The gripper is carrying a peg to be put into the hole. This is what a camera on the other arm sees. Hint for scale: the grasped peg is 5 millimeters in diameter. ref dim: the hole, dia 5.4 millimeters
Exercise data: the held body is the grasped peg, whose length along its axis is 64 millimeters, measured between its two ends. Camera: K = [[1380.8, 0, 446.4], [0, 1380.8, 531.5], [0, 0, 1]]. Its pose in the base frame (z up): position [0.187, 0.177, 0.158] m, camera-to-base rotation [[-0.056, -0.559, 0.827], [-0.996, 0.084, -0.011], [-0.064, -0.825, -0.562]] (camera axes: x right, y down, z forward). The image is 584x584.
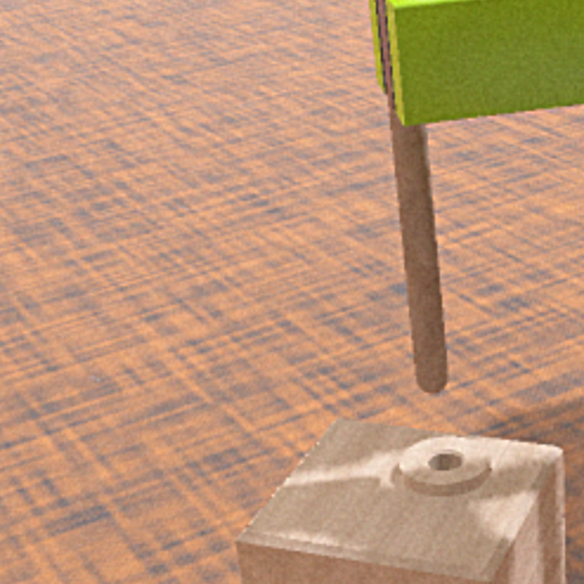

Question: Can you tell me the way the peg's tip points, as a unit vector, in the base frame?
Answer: [-0.07, -0.01, -1.00]

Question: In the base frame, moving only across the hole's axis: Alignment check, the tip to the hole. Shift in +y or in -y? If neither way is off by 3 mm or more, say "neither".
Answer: neither

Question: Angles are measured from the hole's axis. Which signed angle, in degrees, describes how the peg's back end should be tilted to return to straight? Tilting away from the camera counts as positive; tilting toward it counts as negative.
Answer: -4°

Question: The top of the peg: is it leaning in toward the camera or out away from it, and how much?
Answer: Out away from the camera, 4 degrees

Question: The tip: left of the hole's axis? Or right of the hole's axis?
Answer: left

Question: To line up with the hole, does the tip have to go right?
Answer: yes

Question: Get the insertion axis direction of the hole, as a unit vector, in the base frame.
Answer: [0.00, 0.00, -1.00]

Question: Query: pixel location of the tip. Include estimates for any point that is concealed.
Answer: (433, 391)

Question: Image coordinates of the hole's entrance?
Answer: (444, 459)

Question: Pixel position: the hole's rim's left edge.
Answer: (427, 461)

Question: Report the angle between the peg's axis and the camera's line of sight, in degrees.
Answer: 66

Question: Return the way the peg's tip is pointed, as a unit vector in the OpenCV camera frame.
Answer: [0.08, 0.86, 0.50]

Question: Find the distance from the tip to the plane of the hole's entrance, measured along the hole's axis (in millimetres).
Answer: 12.0

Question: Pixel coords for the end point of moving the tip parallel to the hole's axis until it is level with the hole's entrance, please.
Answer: (438, 459)

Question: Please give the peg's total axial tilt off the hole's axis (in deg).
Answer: 4
